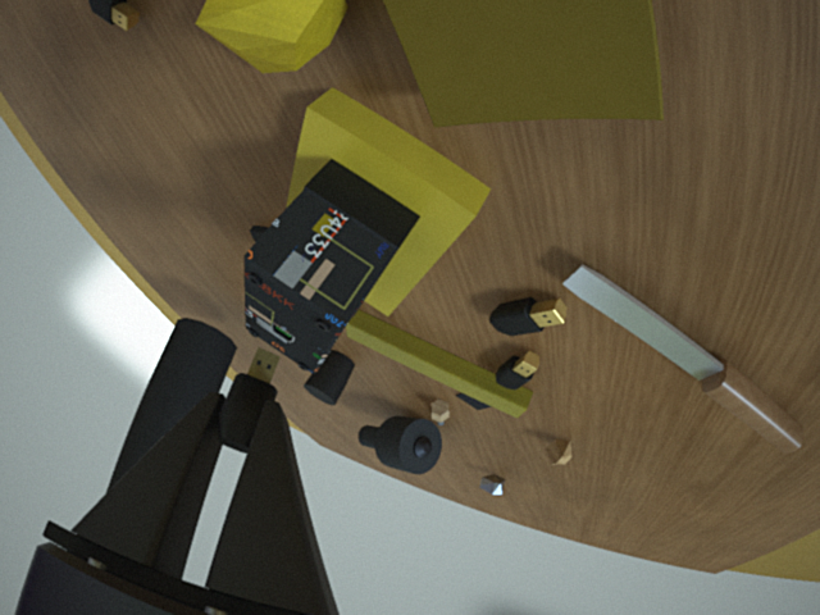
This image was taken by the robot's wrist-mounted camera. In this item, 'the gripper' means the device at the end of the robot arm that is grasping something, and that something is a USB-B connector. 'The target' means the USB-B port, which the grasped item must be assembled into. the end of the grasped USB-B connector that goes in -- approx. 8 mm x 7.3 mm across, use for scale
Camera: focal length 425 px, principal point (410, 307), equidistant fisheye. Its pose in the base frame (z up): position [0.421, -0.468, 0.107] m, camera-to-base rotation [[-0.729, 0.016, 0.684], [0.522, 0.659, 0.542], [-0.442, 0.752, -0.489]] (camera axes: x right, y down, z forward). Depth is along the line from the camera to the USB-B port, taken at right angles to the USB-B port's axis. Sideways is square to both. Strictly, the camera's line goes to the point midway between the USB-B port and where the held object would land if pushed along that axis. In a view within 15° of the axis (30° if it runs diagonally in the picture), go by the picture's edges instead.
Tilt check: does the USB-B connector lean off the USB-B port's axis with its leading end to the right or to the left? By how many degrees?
11° left

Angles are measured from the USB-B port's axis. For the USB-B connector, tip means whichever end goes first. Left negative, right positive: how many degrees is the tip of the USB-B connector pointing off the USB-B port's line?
-11°

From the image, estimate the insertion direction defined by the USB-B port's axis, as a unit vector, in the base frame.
[0.00, 0.00, -1.00]

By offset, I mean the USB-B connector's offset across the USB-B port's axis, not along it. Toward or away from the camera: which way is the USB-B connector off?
Toward the camera

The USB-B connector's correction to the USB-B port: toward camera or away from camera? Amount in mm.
Away from camera, 3.0 mm.

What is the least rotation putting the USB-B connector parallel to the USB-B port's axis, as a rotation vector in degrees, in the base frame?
[1, 24, 0]

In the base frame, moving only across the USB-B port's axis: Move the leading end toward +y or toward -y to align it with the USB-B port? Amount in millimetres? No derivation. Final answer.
1.0 mm +y

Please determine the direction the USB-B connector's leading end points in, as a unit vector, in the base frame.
[0.40, -0.02, -0.92]

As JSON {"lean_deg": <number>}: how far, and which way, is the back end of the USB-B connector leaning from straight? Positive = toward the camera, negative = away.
{"lean_deg": 21}

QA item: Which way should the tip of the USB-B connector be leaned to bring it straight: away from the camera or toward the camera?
The tip should be leaned 21° toward the camera.

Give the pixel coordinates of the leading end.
(267, 357)

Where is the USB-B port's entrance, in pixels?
(282, 333)

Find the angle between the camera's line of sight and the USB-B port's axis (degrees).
73

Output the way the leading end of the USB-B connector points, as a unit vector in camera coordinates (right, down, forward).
[0.10, -0.70, 0.71]

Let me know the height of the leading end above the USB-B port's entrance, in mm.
10.8

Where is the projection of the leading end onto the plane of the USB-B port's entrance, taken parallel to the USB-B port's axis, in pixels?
(284, 332)
